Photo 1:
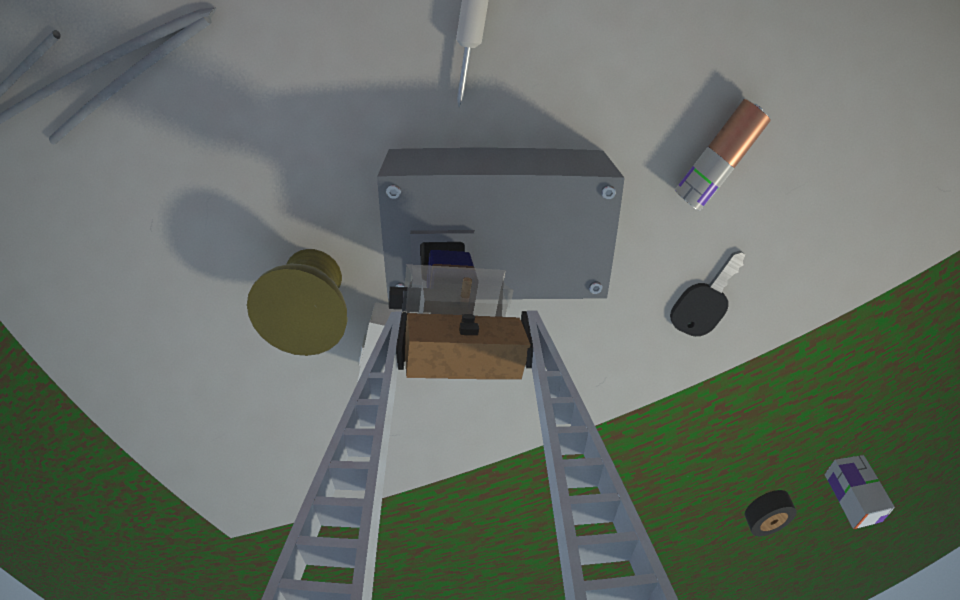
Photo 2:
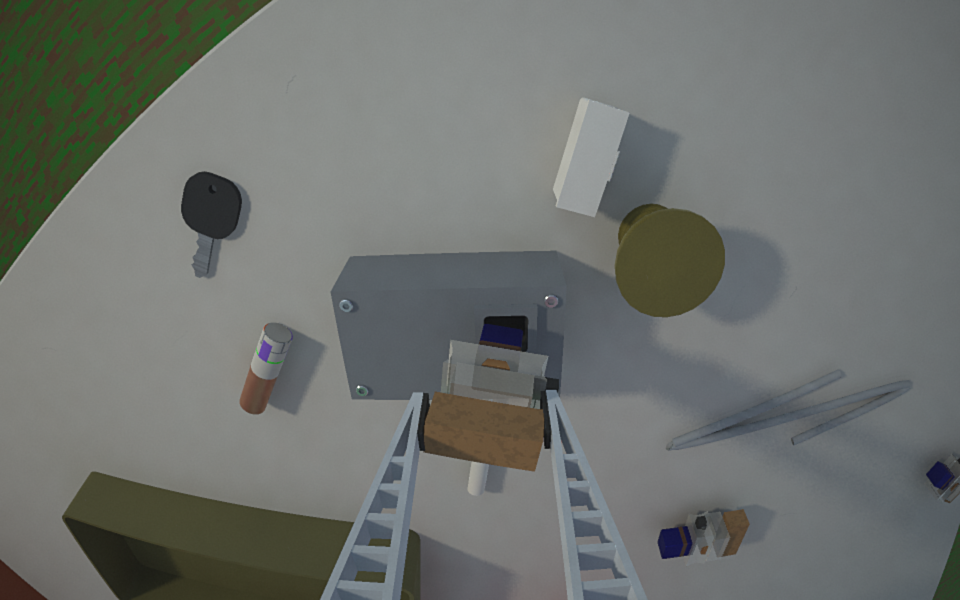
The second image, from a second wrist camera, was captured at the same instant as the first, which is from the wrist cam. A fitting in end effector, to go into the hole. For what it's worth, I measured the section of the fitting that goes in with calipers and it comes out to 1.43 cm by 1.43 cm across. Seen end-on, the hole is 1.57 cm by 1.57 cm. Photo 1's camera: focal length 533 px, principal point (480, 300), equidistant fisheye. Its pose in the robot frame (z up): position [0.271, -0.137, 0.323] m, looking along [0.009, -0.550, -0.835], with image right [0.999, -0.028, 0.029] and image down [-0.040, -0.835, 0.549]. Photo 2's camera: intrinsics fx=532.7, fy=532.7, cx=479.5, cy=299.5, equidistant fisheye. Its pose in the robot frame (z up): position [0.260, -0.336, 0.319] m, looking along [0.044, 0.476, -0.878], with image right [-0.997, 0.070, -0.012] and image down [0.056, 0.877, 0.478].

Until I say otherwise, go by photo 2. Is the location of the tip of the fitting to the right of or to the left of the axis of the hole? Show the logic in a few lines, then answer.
Tip at (501, 342), hole at (506, 334)
Gap along the axis ≈ 4.7 mm
Pushed straight in, it lands at (500, 335)
Its miss has a component of 5.2 px left
Scale that way ≈ 2.72 px/mm
Offset = 5.2 / 2.72 = 1.9 mm
So: Left

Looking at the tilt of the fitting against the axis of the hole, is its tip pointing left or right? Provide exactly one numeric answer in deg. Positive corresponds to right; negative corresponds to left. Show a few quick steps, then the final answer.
Tip at (501, 342)
50 mm back along its center line: (482, 439)
If it were straight, that would be at (504, 437)
The difference has a component of 22.0 px left
At about 3.52 px/mm, that's 22.0 / 3.52 = 6.2 mm
Its back end leans asin(6.2 / 50) = 7° that way, so its tip points right
So: 7

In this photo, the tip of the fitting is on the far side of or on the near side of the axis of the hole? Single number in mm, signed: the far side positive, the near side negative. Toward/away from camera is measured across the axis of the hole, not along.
0.0

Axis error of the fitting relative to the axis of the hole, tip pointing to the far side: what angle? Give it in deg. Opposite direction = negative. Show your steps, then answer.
Tip at (501, 342)
50 mm back along its center line: (482, 439)
If it were straight, that would be at (504, 437)
The difference has a component of 1.9 px to the far side
At about 2.52 px/mm, that's 1.9 / 2.52 = 0.8 mm
Its back end leans asin(0.8 / 50) = 1° that way, so its tip points to the near side
So: -1

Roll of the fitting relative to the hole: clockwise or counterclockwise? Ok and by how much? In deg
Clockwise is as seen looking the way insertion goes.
8 degrees clockwise

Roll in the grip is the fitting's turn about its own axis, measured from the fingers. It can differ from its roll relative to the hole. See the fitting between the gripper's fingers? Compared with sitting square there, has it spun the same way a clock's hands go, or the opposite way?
It has spun the same way as a clock's hands, by 8°.

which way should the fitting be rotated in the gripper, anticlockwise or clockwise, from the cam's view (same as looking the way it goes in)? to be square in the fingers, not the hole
anticlockwise

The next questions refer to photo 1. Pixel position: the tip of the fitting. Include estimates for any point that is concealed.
(447, 267)

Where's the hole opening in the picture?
(442, 261)

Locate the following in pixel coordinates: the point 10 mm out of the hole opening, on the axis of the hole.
(442, 275)

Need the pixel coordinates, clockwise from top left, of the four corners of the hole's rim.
(420, 242), (464, 242), (464, 280), (422, 280)

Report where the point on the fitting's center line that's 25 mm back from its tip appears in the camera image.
(455, 305)

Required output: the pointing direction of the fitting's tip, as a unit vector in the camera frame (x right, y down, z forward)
[-0.15, -0.53, 0.84]

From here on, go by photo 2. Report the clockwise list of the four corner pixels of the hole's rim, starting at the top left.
(484, 316), (527, 315), (527, 352), (485, 353)

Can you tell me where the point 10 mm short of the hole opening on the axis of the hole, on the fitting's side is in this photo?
(506, 350)

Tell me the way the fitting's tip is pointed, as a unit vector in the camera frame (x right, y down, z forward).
[0.14, -0.49, 0.86]

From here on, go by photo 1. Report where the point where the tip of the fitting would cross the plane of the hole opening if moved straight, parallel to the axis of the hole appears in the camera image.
(448, 261)

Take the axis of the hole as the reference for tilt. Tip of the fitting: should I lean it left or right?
Right.
